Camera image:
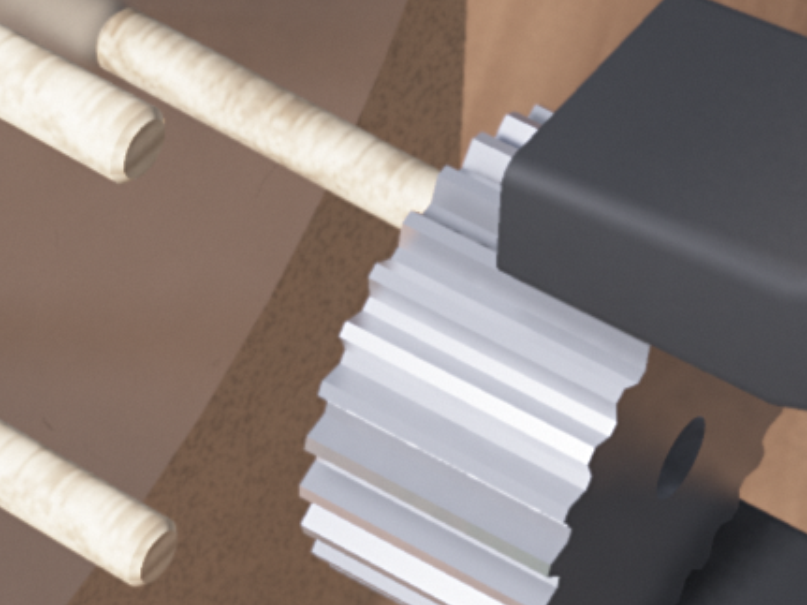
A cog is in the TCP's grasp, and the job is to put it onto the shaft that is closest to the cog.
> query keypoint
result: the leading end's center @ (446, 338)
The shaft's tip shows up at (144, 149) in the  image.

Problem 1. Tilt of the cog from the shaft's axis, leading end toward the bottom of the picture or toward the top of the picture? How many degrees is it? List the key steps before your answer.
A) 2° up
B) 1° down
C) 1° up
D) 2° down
Leading end at (446, 338)
10 mm back along its center line: (572, 402)
If it were straight, that would be at (569, 405)
The difference has a component of 4.3 px toward the top of the picture
At about 15.16 px/mm, that's 4.3 / 15.16 = 0.3 mm
Its tail end leans asin(0.3 / 10) = 2° that way, so its leading end points toward the bottom of the picture
Answer: D
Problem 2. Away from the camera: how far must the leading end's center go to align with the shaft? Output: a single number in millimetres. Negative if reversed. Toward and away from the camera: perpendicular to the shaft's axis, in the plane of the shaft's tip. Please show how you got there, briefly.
Leading end at (446, 338), shaft at (144, 149)
Gap along the axis ≈ 24.7 mm
Pushed straight on, it lands at (157, 179)
Its miss has a component of 26.0 px further from the camera
Scale that way ≈ 6.78 px/mm
Offset = 26.0 / 6.78 = 3.8 mm
Answer: -3.8
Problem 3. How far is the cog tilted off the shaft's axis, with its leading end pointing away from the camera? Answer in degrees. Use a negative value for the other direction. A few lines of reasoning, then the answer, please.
Leading end at (446, 338)
10 mm back along its center line: (572, 402)
If it were straight, that would be at (569, 405)
The difference has a component of 1.6 px further from the camera
At about 5.38 px/mm, that's 1.6 / 5.38 = 0.3 mm
Its tail end leans asin(0.3 / 10) = 2° that way, so its leading end points nearer to the camera
Answer: -2
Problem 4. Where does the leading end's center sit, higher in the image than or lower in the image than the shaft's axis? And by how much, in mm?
Lower, 1.4 mm
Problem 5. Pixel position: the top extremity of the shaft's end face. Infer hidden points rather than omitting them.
(160, 120)
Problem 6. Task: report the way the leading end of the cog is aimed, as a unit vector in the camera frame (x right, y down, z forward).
[-0.84, -0.42, 0.34]
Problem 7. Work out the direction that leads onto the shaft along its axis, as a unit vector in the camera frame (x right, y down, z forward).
[-0.82, -0.44, 0.37]
